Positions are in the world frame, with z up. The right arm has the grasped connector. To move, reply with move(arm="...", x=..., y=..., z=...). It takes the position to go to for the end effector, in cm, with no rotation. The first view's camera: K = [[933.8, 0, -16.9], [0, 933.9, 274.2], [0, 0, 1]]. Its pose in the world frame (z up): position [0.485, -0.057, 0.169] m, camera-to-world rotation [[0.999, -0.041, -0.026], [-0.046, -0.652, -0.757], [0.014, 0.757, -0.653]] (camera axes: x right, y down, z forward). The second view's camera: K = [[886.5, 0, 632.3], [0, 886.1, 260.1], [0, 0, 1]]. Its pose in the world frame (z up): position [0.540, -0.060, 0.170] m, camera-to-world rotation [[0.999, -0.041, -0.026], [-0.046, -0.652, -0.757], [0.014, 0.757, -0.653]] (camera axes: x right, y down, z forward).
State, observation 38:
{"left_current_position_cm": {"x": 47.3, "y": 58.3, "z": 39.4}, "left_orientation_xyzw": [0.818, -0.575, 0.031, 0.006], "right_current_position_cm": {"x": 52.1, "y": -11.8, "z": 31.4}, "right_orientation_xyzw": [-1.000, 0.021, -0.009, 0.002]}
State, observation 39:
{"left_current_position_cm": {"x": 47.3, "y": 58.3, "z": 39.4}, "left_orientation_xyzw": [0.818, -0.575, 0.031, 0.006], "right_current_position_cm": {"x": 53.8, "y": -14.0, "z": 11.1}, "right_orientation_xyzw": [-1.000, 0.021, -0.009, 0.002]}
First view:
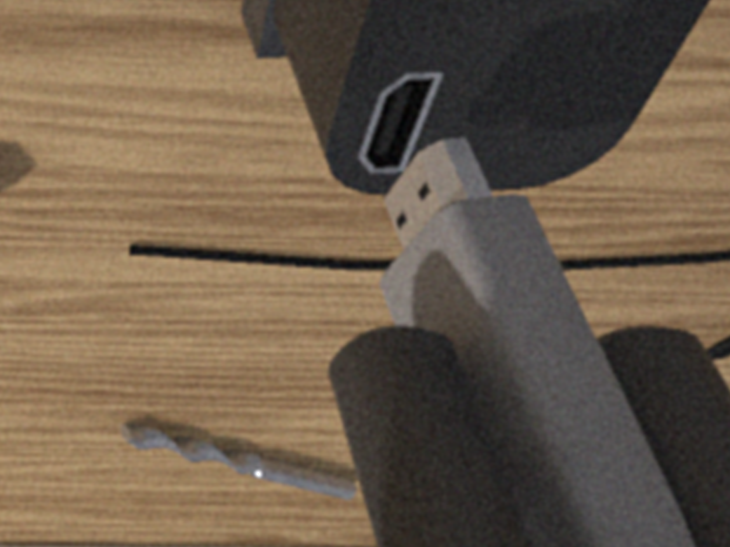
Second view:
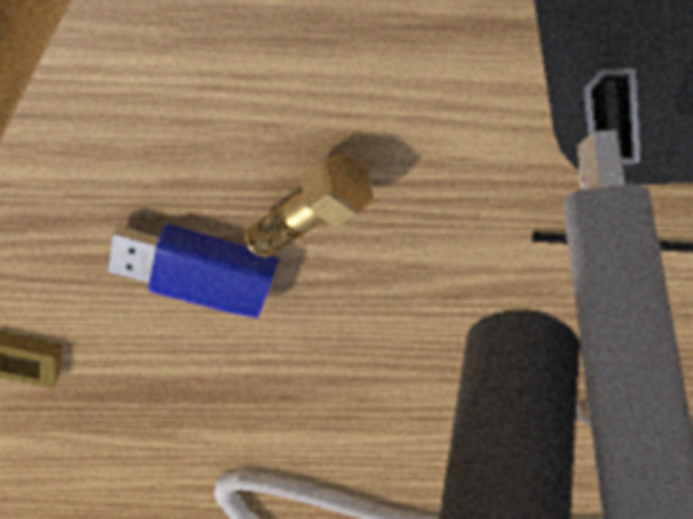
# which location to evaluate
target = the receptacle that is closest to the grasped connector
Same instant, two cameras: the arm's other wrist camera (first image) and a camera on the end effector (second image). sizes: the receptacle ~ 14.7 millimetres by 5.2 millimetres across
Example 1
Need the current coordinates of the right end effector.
{"x": 53.8, "y": -14.0, "z": 11.1}
